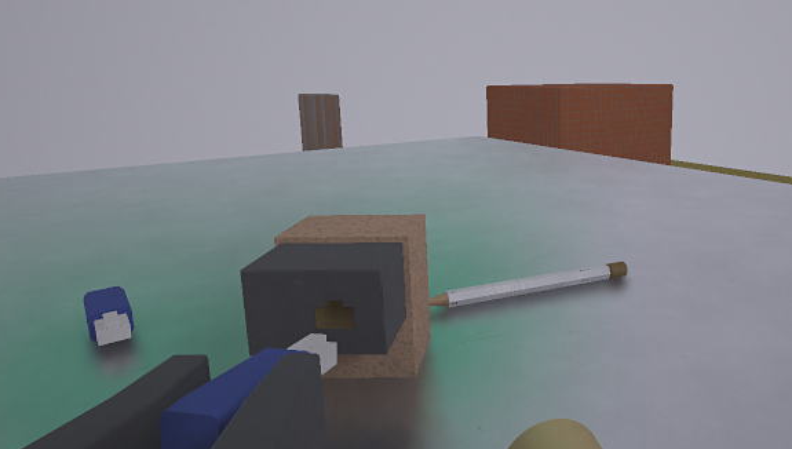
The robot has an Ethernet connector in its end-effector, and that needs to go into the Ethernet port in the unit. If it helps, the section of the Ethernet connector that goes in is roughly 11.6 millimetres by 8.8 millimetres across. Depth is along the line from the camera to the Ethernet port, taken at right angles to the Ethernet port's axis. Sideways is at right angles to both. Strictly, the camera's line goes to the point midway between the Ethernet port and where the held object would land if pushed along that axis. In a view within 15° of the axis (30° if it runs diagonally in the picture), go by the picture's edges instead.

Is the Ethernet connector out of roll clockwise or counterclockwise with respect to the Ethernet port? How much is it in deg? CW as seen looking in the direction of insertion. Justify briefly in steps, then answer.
Across its leading end, its midline runs from (319, 337) to (320, 365)
Matched to the Ethernet port, that would run from (319, 337) to (320, 365)
So it's rolled about 0°
Final answer: 0°
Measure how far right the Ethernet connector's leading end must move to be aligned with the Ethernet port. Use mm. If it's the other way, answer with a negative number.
-2.8
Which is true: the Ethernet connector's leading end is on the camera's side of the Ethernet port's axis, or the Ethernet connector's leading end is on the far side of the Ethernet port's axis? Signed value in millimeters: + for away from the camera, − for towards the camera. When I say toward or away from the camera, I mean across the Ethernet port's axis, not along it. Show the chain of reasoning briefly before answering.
Leading end at (319, 351), Ethernet port at (334, 317)
Gap along the axis ≈ 13.0 mm
Pushed straight in, it lands at (334, 331)
Its miss has a component of 10.8 px away from the camera
Scale that way ≈ 2.83 px/mm
Offset = 10.8 / 2.83 = 3.8 mm
Final answer: 3.8
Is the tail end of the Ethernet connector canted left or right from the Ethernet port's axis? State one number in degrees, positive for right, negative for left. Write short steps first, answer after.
Leading end at (319, 351)
30 mm back along its center line: (251, 398)
If it were straight, that would be at (273, 410)
The difference has a component of 25.0 px left
At about 4.02 px/mm, that's 25.0 / 4.02 = 6.2 mm
Its tail end leans asin(6.2 / 30) = 12° that way, so its leading end points right
Final answer: -12
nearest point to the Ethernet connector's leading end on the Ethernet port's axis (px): (319, 336)
